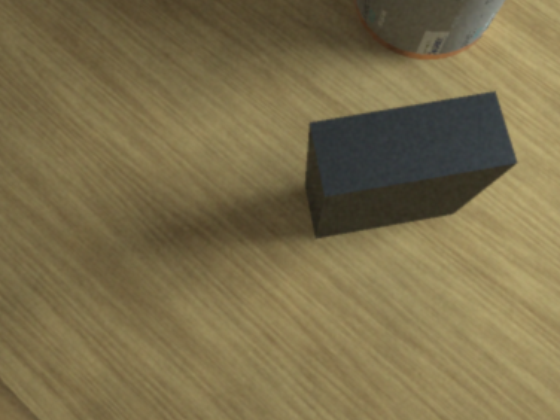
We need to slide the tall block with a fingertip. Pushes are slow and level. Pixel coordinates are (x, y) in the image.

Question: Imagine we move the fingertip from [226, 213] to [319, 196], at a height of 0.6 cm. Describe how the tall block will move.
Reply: It slides along with almost no turn.
